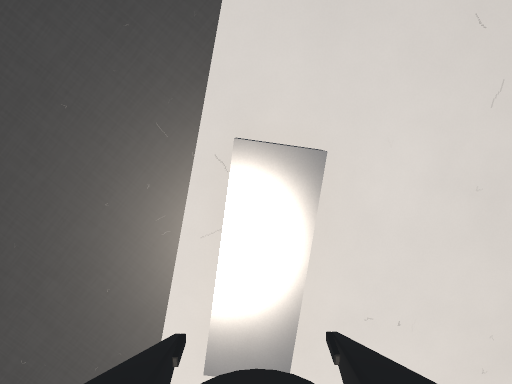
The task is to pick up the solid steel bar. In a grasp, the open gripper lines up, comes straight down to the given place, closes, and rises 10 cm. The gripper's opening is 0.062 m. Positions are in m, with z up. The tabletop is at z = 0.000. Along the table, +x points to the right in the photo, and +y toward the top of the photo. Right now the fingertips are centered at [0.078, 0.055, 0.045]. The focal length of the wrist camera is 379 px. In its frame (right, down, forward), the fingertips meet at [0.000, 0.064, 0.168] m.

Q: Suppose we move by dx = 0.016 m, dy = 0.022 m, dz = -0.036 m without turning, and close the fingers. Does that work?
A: No

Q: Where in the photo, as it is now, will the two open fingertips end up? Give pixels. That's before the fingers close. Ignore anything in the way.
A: [227, 262] and [344, 260]

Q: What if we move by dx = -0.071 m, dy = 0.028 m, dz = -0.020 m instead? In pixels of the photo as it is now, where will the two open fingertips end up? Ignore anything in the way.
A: [45, 262] and [174, 260]

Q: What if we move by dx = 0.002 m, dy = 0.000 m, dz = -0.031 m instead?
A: [200, 305] and [318, 303]

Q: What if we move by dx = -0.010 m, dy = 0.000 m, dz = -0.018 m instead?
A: [171, 318] and [297, 316]
